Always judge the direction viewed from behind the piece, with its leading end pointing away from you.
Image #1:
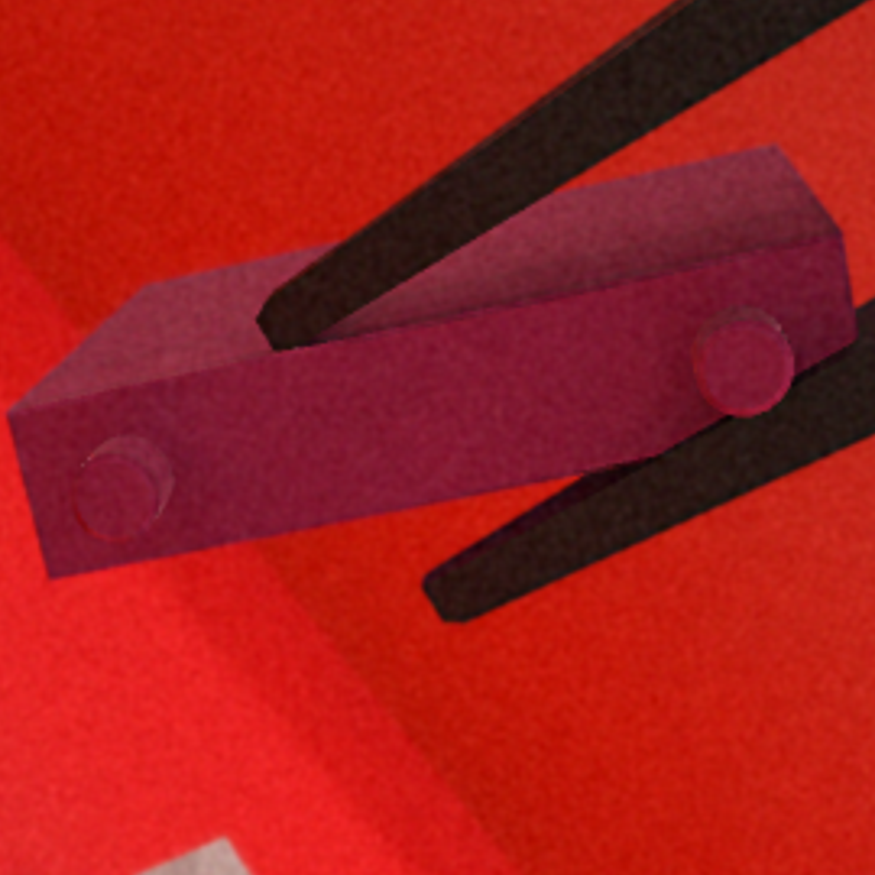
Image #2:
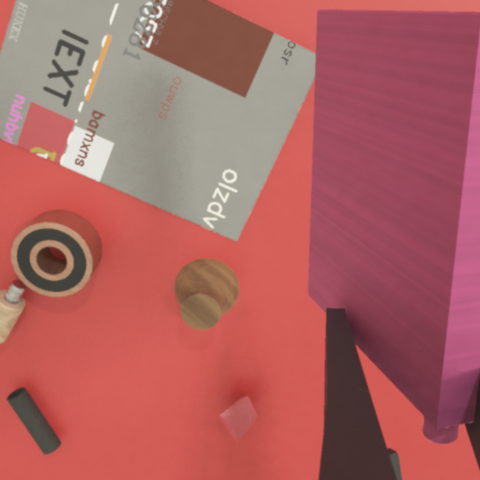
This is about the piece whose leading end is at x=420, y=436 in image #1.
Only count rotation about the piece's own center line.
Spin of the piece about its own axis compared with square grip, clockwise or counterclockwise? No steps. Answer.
counterclockwise
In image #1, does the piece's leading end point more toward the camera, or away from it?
toward
